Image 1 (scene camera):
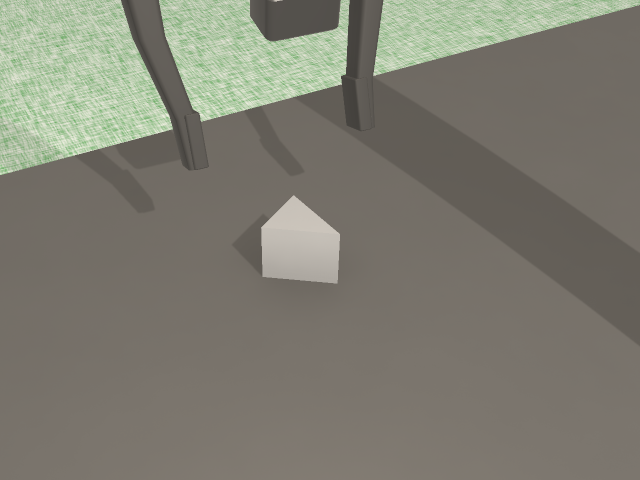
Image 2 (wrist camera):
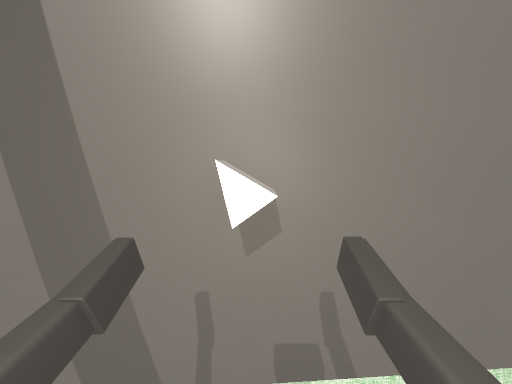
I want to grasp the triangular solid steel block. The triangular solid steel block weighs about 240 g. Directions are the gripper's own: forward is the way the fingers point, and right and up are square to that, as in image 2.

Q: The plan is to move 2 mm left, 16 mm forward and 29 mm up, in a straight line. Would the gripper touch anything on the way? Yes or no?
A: No

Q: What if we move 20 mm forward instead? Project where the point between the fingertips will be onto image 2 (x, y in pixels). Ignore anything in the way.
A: (241, 226)

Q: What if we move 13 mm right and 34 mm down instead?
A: (266, 300)

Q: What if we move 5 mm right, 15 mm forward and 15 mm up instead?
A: (250, 208)

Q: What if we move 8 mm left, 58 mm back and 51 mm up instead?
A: (97, 281)
